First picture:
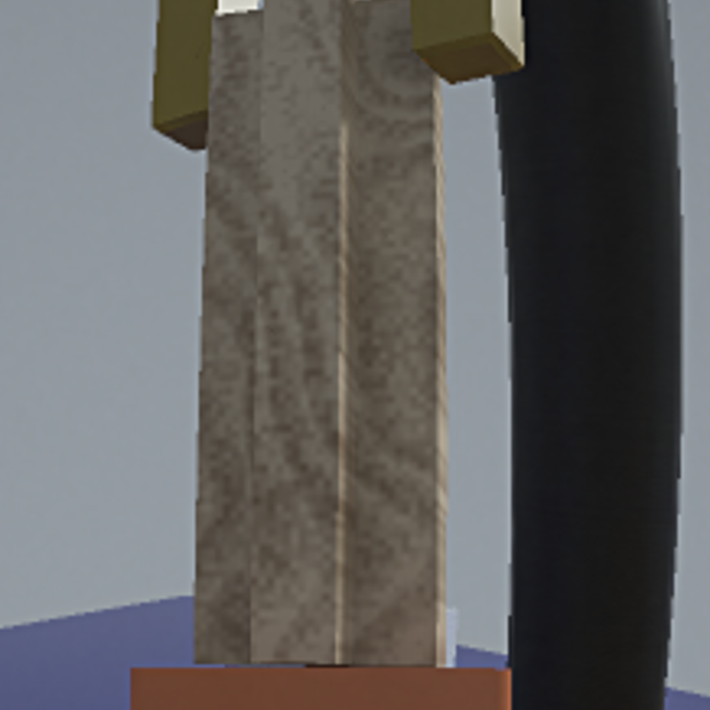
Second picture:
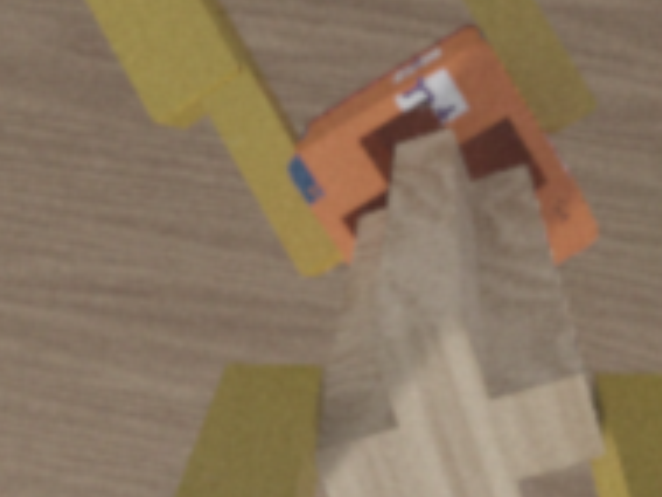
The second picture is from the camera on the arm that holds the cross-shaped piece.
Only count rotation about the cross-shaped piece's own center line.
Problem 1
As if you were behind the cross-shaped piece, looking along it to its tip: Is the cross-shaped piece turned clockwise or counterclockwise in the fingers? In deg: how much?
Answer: 19° counterclockwise
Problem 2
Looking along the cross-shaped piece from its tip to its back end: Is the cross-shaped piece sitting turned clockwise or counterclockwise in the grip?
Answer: Clockwise
